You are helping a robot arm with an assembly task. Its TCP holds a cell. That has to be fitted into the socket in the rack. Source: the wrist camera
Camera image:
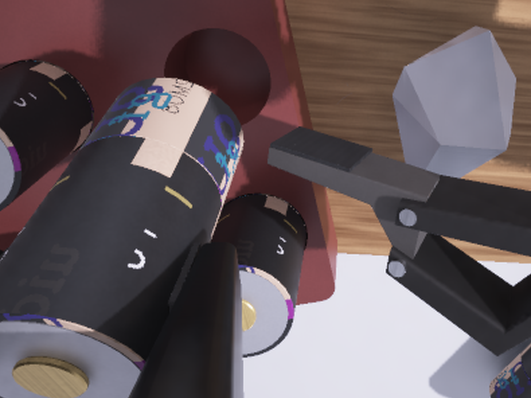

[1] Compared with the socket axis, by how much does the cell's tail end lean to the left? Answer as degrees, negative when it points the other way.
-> +4
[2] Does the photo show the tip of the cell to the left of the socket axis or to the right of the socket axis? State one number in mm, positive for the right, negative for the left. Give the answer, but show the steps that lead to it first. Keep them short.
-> Tip at (179, 130), socket at (217, 80)
Gap along the axis ≈ 39.4 mm
Pushed straight in, it lands at (217, 83)
Its miss has a component of 0.6 px to the left
Scale that way ≈ 3.11 px/mm
Offset = 0.6 / 3.11 = 0.2 mm
Answer: -0.2
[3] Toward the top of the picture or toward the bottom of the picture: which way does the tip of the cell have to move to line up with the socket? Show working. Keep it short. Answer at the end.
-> Tip at (179, 130), socket at (217, 80)
Gap along the axis ≈ 39.4 mm
Pushed straight in, it lands at (217, 83)
Its miss has a component of 3.4 px toward the bottom of the picture
Scale that way ≈ 2.96 px/mm
Offset = 3.4 / 2.96 = 1.1 mm
Answer: Up
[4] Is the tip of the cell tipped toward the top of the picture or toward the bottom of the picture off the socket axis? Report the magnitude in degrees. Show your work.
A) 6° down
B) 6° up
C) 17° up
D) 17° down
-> Tip at (179, 130)
50 mm back along its center line: (85, 311)
If it were straight, that would be at (83, 247)
The difference has a component of 73.5 px toward the bottom of the picture
At about 4.99 px/mm, that's 73.5 / 4.99 = 14.7 mm
Its tail end leans asin(14.7 / 50) = 17° that way, so its tip points toward the top of the picture
Answer: C
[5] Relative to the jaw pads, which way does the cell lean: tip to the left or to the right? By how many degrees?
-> Right, 4°
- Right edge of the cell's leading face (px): (243, 132)
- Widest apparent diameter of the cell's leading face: 136 px
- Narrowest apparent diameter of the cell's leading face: 94 px
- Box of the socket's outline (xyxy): [164, 28, 270, 129]
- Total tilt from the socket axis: 18°
